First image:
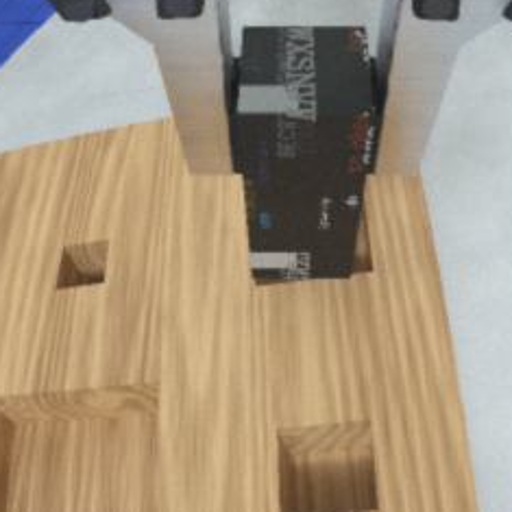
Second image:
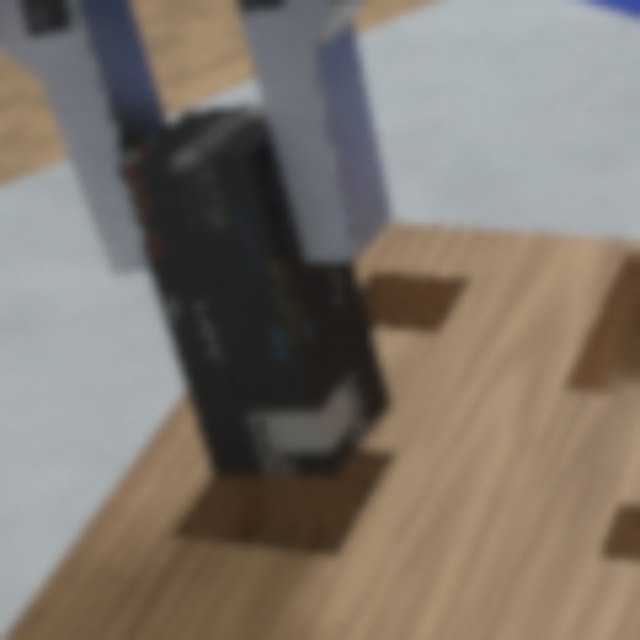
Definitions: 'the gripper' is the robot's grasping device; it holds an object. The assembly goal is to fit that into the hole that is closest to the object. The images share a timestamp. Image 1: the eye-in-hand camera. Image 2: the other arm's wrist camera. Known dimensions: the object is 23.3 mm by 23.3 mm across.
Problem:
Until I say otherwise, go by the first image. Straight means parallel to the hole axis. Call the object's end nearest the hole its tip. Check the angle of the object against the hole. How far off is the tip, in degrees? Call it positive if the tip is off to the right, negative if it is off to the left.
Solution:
-8.8°
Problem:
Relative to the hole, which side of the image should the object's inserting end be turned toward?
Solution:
Right
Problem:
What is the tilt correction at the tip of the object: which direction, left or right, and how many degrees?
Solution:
Right, 8.8°
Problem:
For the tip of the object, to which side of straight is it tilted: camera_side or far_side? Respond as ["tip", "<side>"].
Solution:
["tip", "far_side"]
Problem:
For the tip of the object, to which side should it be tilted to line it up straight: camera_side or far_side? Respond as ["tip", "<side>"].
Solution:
["tip", "camera_side"]
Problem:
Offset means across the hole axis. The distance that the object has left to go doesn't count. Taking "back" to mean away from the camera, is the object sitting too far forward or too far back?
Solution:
too far forward
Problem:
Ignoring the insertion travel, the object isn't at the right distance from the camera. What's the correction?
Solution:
Move it farther from the camera.
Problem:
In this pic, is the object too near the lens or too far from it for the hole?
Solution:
Too near
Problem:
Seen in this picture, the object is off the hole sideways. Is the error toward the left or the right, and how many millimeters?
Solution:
Toward the left, 3 mm
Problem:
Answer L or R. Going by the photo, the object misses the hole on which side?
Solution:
L
